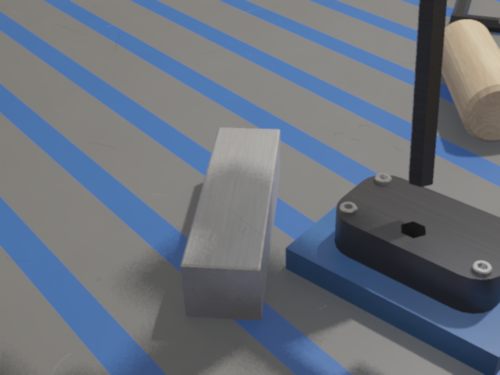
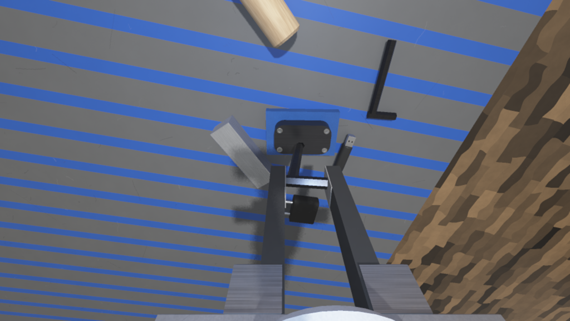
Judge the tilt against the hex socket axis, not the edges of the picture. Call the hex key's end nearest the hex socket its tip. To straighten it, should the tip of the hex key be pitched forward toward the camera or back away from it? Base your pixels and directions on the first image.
The tip should be pitched back away from the camera.
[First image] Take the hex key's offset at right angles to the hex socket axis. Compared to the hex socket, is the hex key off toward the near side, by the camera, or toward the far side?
Toward the far side, 6.5 mm.
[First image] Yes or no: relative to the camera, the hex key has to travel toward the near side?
Yes
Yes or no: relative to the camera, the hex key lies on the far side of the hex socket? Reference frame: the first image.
Yes
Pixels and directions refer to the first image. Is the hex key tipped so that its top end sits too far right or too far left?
left
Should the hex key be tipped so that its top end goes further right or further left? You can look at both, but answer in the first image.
right
